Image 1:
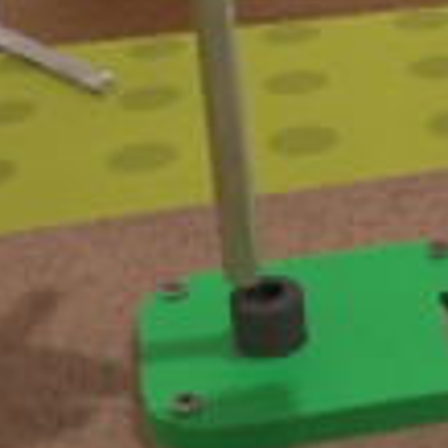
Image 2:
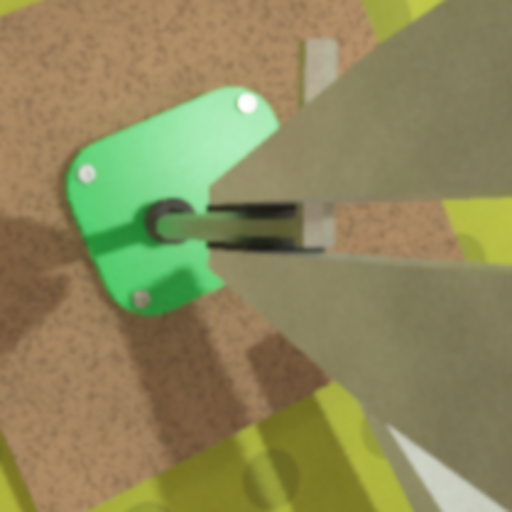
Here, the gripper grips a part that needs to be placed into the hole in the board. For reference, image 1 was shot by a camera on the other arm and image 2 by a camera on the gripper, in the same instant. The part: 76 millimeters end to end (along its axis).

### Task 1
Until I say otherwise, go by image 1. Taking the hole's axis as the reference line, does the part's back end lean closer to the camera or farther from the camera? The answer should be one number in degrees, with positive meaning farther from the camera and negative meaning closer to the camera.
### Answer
0
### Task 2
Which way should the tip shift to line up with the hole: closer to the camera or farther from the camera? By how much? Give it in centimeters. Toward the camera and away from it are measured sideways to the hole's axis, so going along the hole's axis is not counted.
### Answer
Farther, 0.01 cm
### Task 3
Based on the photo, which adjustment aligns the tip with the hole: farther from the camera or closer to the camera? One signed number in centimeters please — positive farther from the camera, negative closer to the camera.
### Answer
0.01
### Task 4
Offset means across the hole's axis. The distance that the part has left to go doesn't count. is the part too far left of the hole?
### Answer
yes
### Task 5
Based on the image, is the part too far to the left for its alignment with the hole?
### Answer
Yes
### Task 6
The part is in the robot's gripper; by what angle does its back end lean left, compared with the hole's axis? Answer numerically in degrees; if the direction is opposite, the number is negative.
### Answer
0
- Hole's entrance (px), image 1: (265, 291)
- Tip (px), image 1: (243, 281)
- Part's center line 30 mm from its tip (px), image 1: (220, 72)
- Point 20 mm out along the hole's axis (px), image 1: (250, 155)
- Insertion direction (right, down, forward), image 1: [0.09, 0.96, 0.26]
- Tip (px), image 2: (166, 226)
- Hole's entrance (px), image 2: (175, 221)
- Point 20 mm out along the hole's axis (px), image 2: (204, 221)
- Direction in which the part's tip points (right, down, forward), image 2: [-0.23, 0.00, 0.97]
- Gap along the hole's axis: 0.21 cm
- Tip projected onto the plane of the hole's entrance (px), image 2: (163, 226)
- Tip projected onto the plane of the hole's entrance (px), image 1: (245, 294)
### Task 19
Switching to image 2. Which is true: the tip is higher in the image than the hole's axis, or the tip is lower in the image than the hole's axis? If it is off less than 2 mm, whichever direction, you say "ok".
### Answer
ok
